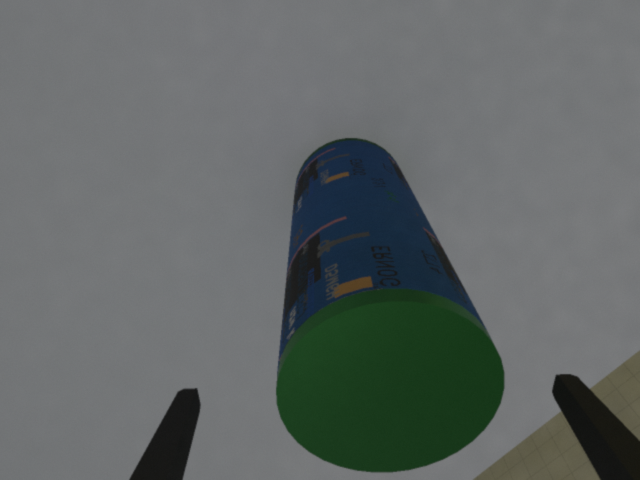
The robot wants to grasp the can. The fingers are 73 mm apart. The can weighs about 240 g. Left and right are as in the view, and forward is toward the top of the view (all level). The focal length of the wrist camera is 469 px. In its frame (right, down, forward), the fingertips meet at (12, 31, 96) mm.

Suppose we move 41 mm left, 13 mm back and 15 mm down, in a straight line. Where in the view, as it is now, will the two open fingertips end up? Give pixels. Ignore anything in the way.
(49, 390) and (345, 378)

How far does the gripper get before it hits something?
About 27 mm

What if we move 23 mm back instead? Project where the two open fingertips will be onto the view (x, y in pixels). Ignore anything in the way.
(210, 471) and (531, 459)
